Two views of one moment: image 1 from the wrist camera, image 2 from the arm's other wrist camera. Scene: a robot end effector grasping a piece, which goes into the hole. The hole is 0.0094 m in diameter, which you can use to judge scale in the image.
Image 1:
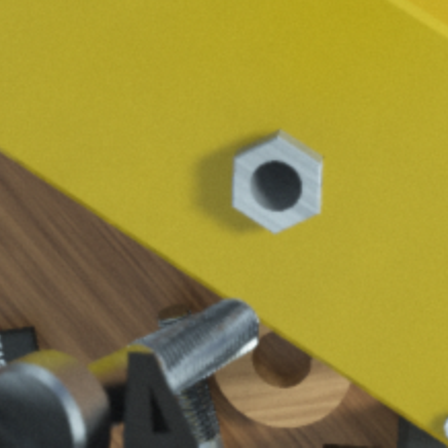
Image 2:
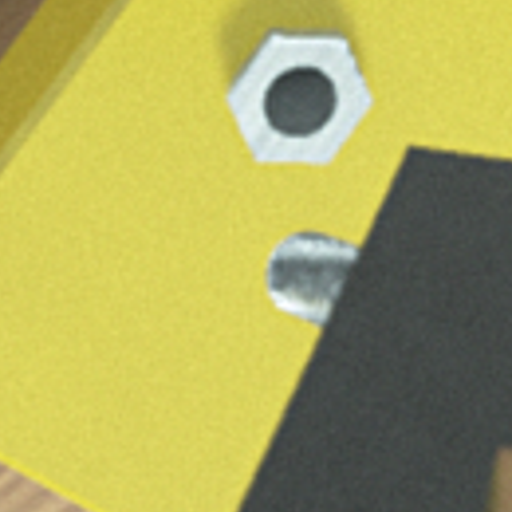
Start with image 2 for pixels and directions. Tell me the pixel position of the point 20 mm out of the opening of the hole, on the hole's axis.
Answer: (310, 162)

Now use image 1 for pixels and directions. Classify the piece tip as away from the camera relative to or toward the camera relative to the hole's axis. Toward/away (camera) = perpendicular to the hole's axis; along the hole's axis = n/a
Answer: away

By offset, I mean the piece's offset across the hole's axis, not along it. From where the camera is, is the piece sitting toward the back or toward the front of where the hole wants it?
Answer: back

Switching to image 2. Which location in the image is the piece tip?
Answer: (303, 270)

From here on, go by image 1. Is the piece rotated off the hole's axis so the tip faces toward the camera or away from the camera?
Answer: away

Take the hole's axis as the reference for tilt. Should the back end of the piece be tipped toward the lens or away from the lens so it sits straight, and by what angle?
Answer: Away from the lens, 7°

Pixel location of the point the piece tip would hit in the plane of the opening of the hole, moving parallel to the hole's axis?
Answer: (274, 200)

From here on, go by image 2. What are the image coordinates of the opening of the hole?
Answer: (300, 101)

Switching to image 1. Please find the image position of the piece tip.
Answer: (235, 325)

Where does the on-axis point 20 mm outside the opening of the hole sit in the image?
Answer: (262, 229)

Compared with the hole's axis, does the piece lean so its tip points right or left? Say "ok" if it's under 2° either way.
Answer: right

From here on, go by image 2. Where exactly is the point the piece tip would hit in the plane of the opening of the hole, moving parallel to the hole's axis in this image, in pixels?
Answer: (279, 100)

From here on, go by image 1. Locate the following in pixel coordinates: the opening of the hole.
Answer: (276, 186)
